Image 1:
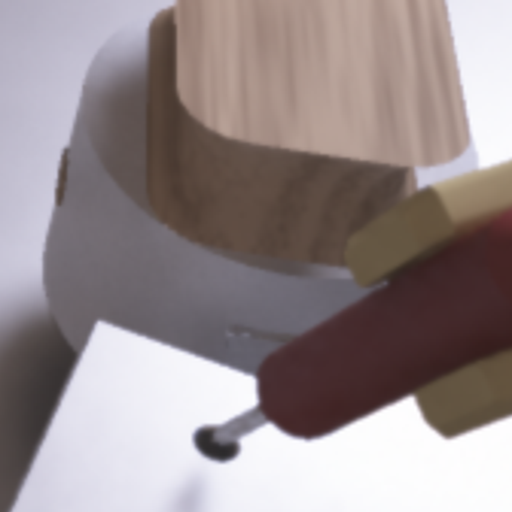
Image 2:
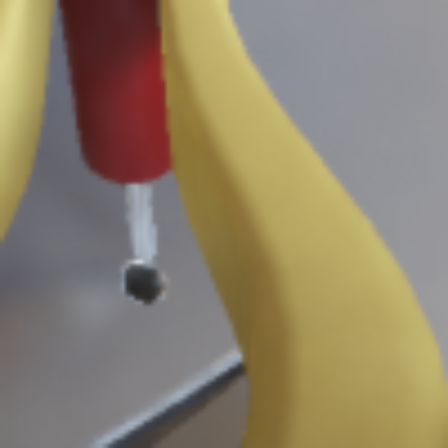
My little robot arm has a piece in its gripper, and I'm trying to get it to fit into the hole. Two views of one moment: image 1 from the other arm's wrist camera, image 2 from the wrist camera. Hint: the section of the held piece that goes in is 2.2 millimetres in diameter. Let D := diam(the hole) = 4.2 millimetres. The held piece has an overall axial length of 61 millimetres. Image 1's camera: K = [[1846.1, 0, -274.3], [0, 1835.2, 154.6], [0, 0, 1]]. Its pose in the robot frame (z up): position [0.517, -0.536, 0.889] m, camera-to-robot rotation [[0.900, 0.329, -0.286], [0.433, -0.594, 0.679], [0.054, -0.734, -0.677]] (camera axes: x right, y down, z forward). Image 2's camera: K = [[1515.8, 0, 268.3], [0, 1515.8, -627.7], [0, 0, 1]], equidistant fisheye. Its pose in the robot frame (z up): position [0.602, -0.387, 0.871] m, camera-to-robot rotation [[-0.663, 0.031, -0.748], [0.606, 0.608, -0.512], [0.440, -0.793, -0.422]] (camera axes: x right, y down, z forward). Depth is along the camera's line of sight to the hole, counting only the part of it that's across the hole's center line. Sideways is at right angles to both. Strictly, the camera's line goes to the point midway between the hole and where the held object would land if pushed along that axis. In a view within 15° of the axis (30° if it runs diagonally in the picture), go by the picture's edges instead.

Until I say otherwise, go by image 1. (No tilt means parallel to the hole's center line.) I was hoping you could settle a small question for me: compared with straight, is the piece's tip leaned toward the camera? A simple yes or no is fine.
No
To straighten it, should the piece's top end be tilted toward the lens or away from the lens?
Away from the lens, 21.5 degrees.
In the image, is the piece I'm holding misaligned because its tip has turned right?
No
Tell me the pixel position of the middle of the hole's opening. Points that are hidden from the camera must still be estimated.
(216, 443)
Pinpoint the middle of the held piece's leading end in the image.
(213, 440)
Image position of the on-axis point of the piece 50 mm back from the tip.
(475, 299)
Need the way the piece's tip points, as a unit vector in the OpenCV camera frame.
[-0.15, 0.35, 0.92]
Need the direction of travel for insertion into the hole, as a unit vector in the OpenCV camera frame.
[-0.05, 0.73, 0.68]
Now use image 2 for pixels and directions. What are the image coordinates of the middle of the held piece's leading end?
(146, 265)
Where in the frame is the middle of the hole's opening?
(144, 281)
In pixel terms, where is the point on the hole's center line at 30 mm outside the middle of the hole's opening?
(286, 136)
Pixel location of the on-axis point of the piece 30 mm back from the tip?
(123, 73)
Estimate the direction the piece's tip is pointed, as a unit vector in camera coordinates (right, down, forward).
[0.01, 0.91, 0.40]
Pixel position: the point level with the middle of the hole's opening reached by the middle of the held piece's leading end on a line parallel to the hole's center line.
(140, 271)
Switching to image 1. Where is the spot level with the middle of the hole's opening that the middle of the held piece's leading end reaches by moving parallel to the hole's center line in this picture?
(210, 449)
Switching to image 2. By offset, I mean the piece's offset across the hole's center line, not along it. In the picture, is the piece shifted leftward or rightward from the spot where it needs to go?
It's shifted leftward.
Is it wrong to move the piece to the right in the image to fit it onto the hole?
No
